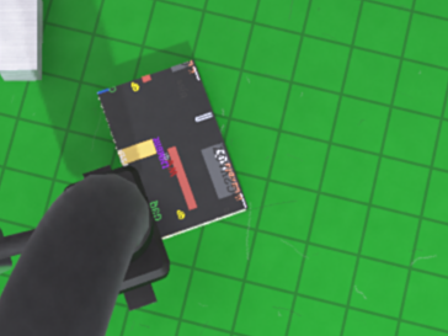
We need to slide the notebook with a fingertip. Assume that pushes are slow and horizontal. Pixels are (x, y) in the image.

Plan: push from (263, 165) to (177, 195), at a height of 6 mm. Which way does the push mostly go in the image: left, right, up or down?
left

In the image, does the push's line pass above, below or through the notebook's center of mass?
Below it

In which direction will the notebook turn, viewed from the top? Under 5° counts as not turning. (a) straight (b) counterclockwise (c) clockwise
c
